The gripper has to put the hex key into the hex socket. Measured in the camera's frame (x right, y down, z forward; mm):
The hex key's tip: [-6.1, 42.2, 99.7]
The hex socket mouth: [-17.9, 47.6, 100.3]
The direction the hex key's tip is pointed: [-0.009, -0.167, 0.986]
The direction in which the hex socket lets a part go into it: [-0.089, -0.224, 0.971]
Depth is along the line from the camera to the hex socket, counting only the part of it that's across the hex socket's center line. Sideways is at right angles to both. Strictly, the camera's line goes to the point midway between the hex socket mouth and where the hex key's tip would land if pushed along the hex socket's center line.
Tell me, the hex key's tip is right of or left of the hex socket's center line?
right
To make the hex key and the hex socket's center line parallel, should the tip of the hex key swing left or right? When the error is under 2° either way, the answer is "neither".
left
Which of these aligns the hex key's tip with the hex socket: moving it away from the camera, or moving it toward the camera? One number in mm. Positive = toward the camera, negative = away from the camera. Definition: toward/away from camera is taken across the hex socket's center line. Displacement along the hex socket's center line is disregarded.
-6.2
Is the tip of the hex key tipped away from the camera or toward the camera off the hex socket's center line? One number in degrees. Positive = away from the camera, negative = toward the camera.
3
